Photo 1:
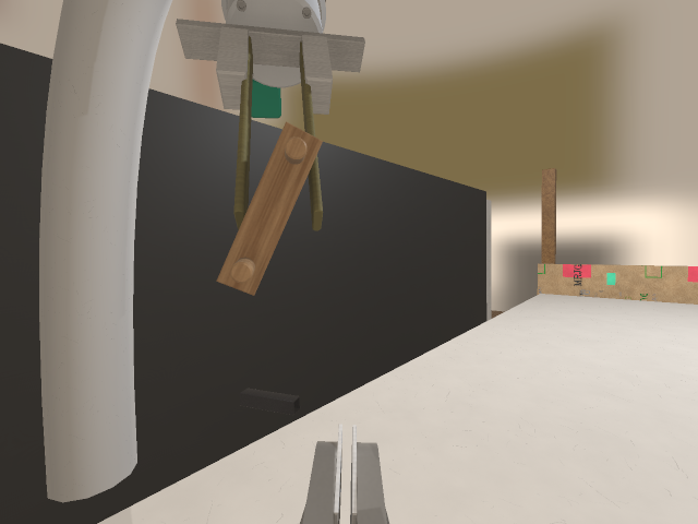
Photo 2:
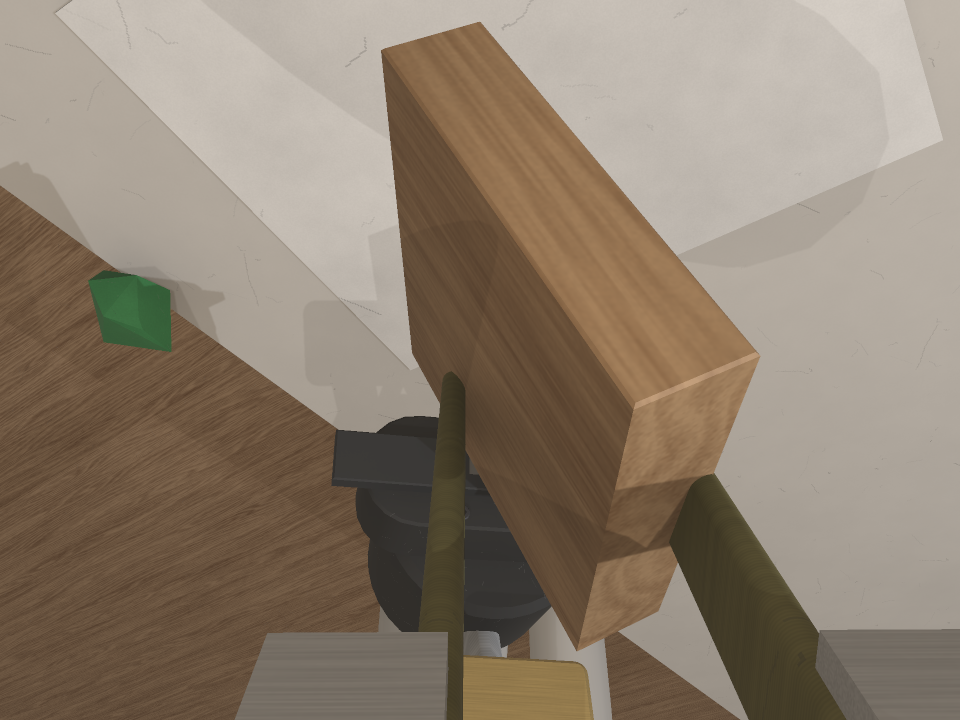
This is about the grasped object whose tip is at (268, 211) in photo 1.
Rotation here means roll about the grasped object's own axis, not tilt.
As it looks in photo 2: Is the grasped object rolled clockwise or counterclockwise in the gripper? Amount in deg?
Counterclockwise, 25°
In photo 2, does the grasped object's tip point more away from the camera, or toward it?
Away
